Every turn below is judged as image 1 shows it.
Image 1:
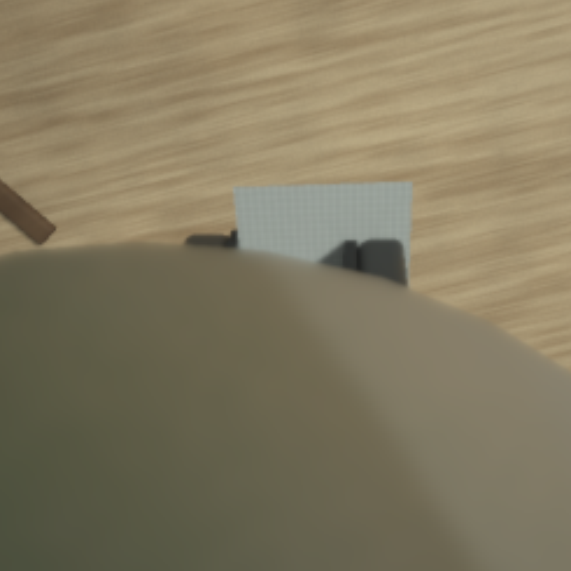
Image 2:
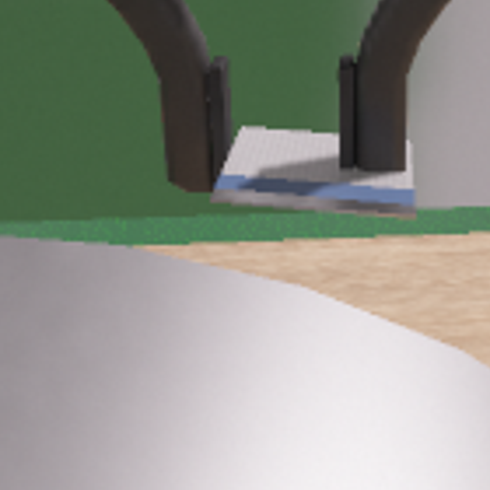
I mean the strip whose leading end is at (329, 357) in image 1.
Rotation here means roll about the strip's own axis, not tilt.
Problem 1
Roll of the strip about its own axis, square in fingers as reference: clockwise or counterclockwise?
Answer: counterclockwise
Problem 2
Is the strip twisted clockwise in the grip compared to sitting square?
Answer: no
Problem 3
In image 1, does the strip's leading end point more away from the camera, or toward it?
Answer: away
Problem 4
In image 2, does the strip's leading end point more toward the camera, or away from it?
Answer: toward
